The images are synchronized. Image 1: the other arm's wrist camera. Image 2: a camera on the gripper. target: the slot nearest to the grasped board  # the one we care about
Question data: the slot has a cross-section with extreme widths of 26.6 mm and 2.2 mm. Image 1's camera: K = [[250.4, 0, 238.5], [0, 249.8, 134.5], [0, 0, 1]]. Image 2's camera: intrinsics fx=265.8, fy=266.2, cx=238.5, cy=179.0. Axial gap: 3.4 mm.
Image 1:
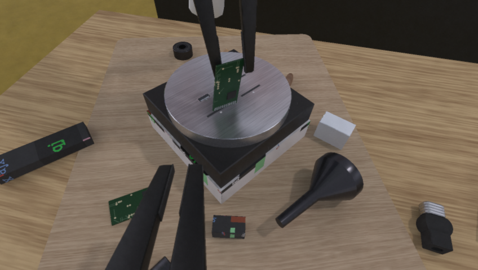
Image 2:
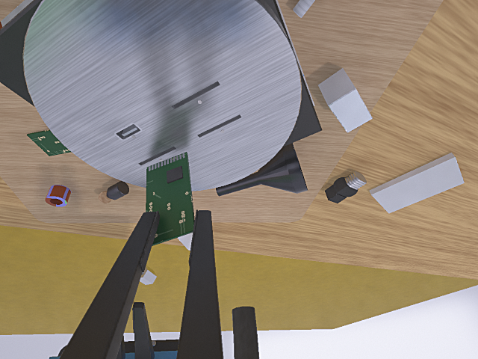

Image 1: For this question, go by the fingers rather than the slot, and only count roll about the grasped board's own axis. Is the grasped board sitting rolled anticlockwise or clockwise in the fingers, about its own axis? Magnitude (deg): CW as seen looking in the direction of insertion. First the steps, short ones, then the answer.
Across its leading end, its midline runs from (212, 111) to (236, 102)
Square in the fingers, that would run from (211, 107) to (237, 105)
So it's rolled about 19° anticlockwise
Answer: Anticlockwise, 19°

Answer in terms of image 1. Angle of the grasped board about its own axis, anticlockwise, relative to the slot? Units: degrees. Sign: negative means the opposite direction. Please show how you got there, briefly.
Across its leading end, its midline runs from (212, 111) to (236, 102)
Matched to the slot, that would run from (213, 112) to (234, 101)
So it's rolled about 9° clockwise
Answer: -9

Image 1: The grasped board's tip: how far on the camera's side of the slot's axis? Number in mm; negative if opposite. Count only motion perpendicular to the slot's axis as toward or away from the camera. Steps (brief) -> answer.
Image 1: leading end at (224, 106), slot at (218, 110)
Image 2: leading end at (167, 160), slot at (156, 156)
Let g be the gap along the axis, d the offset away from image 1's camera, and s the offset to the right in image 1
s ≈ 6.1 mm
In image 1 it looks 3.0 mm out along the axis: 0.69 g + 0.73 d - 0.01 s = 3.0
In image 2 it looks 1.3 mm out along the axis: 0.73 g - 0.67 d - 0.09 s = 1.3
Solving: g = 3.4 mm, d = 1.0 mm
Answer: -1.0

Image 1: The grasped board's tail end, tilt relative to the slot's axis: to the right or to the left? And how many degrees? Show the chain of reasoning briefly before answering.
Leading end at (224, 106)
50 mm back along its center line: (230, 62)
If it were straight, that would be at (224, 62)
The difference has a component of 6.4 px to the right
At about 1.27 px/mm, that's 6.4 / 1.27 = 5.0 mm
Its tail end leans asin(5.0 / 50) = 6° that way, so its leading end points to the left
Answer: Right, 6°
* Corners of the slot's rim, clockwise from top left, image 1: (206, 116), (228, 103), (229, 104), (207, 117)
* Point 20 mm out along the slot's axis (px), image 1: (217, 94)
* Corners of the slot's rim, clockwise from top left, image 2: (138, 163), (173, 146), (176, 148), (140, 165)
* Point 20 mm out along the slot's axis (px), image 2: (153, 183)
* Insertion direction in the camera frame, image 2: [-0.09, -0.78, 0.62]
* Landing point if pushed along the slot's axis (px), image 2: (167, 155)
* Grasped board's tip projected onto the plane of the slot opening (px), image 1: (224, 109)
